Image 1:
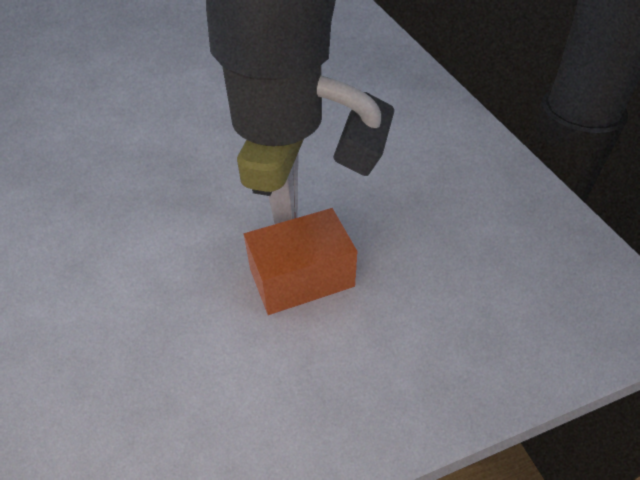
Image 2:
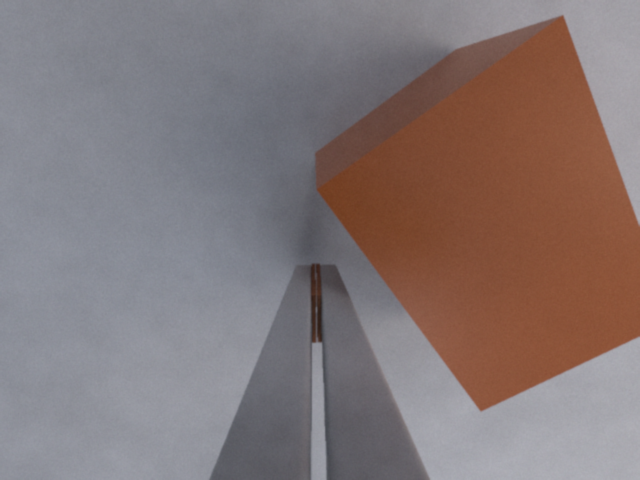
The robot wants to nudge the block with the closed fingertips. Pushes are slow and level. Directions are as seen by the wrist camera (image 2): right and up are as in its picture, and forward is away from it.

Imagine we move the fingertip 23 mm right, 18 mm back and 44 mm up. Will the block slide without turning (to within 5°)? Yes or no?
No
